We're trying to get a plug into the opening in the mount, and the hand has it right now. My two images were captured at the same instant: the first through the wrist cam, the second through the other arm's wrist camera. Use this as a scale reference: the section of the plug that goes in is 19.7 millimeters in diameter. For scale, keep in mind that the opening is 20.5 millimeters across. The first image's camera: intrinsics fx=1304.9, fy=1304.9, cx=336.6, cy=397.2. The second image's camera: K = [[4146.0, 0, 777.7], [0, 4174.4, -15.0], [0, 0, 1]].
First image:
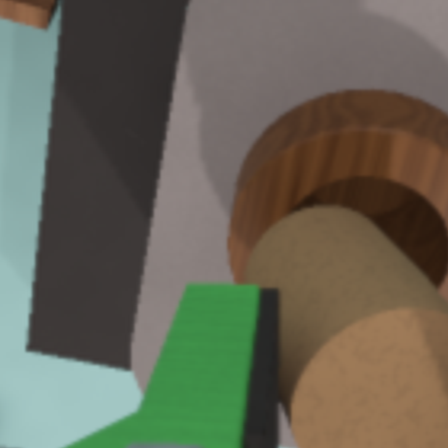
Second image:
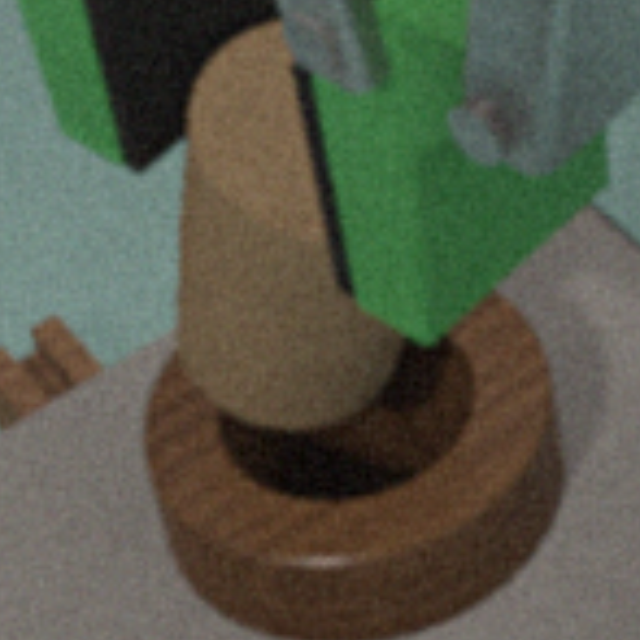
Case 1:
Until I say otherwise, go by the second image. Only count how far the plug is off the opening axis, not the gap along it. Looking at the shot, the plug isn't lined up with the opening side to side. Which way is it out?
Left

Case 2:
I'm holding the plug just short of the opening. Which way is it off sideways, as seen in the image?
Left.

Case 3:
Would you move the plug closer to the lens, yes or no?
Yes

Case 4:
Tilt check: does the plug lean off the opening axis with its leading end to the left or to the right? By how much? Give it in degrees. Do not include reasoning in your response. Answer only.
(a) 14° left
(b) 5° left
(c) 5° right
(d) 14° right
a

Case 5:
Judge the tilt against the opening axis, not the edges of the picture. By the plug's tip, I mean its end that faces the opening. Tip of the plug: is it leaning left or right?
Left.

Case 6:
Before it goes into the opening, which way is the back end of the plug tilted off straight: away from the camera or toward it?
The back end is tilted 12° toward the camera.

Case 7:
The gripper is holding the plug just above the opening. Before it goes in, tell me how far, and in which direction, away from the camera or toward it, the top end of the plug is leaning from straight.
12 degrees, toward the camera
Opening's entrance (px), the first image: [364, 253]
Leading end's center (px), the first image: [317, 274]
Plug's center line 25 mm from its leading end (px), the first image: [386, 390]
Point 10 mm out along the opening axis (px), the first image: [364, 301]
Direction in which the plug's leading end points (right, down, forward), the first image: [-0.29, -0.54, 0.79]
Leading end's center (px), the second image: [286, 335]
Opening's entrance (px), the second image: [346, 402]
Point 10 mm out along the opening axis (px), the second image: [327, 314]
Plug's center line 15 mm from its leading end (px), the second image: [310, 222]
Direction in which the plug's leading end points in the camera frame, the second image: [-0.21, 0.63, 0.75]
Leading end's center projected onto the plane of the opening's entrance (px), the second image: [295, 375]
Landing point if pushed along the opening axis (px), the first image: [319, 253]

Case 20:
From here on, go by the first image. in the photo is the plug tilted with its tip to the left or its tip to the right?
left

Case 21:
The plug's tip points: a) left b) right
a

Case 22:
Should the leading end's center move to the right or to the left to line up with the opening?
Right

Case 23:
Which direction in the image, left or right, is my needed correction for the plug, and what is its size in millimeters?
Right, 5.4 mm
